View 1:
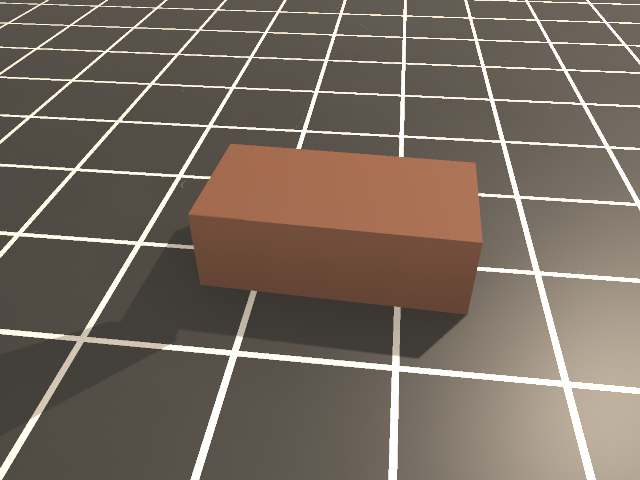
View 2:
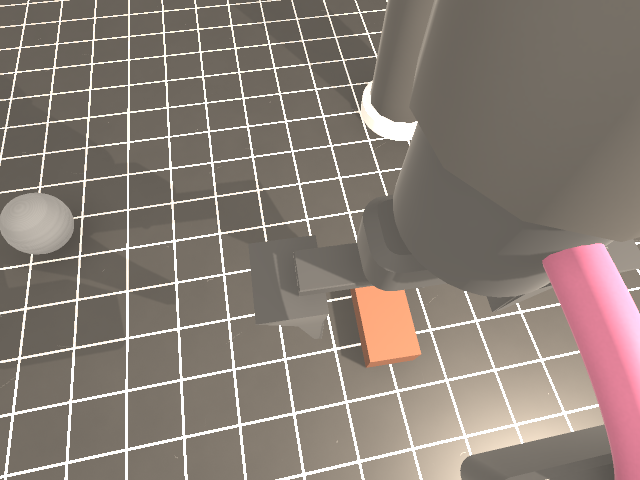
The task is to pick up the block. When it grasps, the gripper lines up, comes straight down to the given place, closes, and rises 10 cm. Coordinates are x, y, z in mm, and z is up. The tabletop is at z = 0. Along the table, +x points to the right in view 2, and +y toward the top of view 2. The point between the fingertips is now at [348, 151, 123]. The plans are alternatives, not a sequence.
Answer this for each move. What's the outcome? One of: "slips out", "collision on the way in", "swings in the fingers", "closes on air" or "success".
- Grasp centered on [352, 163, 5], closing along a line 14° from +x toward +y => success
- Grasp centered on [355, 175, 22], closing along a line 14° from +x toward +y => success
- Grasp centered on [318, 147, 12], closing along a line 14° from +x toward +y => collision on the way in
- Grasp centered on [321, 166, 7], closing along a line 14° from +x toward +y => collision on the way in
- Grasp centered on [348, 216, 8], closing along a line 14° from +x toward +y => success
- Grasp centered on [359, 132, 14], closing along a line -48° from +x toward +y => slips out
